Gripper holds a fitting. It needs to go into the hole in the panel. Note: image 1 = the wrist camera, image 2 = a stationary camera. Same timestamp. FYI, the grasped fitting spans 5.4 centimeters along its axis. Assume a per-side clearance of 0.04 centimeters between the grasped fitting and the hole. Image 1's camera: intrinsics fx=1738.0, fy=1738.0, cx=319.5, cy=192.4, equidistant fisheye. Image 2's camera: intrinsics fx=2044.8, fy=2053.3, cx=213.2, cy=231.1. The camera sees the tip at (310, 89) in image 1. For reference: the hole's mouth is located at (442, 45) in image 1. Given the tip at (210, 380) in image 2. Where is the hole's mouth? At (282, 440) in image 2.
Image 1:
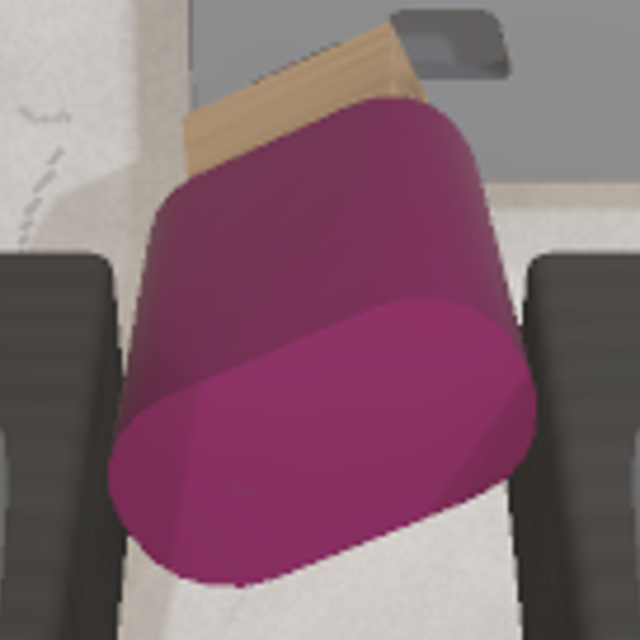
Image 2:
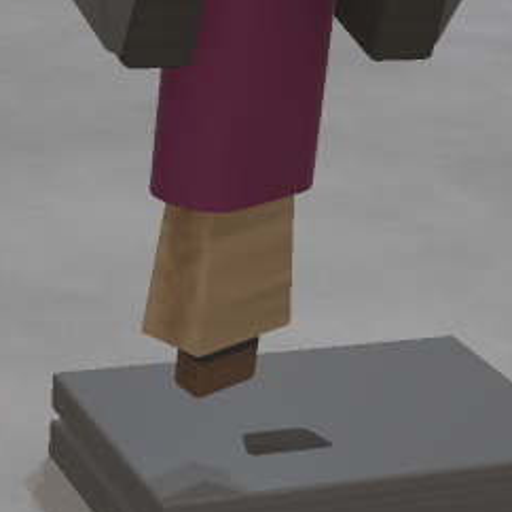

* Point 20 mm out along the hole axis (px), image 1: (460, 126)
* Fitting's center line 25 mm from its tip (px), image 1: (314, 217)
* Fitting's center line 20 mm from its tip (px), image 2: (227, 227)
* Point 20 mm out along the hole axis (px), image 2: (297, 293)
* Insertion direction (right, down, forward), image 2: [-0.08, 0.94, 0.33]
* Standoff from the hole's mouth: 9.6 mm
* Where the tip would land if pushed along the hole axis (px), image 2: (204, 452)
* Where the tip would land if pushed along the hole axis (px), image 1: (311, 53)
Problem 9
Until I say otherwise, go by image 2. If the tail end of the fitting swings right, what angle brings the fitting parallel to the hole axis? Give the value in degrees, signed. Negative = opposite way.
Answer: -1
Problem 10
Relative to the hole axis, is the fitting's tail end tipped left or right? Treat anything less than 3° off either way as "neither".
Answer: neither
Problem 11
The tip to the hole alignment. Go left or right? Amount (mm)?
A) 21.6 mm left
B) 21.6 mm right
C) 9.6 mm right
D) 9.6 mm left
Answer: C
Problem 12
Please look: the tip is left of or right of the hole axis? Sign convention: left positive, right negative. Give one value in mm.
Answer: 9.6
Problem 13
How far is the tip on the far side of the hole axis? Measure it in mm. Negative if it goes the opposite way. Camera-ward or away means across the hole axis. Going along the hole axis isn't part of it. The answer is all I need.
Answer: -5.5
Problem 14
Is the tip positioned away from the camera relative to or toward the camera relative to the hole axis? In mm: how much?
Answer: 5.5 mm toward
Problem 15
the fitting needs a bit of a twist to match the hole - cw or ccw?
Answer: cw
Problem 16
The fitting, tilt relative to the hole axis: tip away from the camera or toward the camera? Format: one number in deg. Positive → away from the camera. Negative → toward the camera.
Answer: 0
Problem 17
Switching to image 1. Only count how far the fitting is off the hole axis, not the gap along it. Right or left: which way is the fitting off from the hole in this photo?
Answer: It's off to the left.
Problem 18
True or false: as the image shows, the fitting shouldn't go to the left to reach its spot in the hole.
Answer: True
